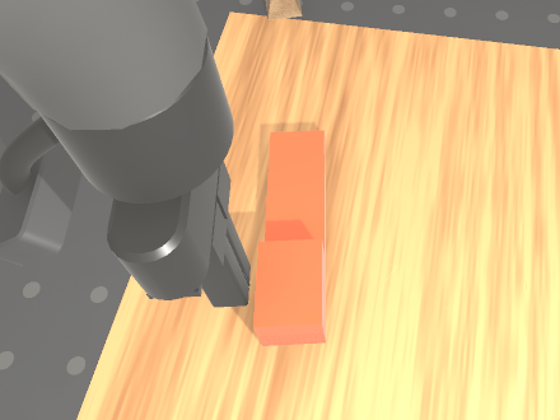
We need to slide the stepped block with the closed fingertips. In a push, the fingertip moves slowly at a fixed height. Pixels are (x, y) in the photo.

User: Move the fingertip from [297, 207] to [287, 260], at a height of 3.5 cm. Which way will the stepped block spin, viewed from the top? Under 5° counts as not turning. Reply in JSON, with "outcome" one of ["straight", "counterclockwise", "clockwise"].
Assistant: {"outcome": "straight"}
